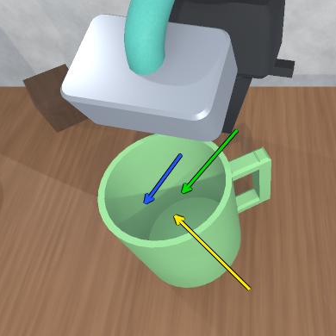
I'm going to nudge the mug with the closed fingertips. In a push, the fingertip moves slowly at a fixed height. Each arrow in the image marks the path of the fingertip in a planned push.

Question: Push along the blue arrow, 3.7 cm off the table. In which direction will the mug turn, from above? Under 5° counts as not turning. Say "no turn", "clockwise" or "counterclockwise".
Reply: counterclockwise

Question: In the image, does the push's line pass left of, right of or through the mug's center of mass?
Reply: Left of it

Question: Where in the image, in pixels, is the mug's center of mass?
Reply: [192, 214]

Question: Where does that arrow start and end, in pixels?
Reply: From [180, 155] to [145, 202]
